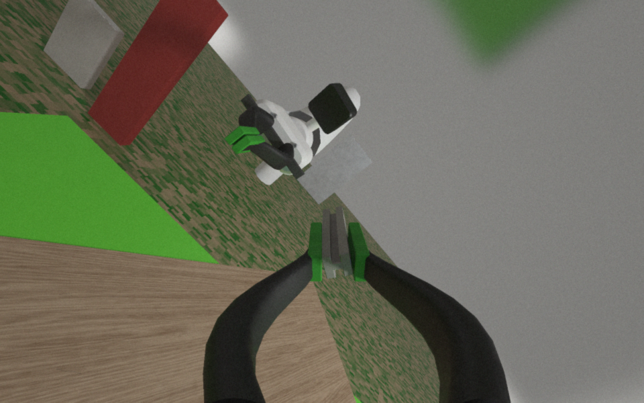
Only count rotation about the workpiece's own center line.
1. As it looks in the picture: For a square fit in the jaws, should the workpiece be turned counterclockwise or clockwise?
Clockwise
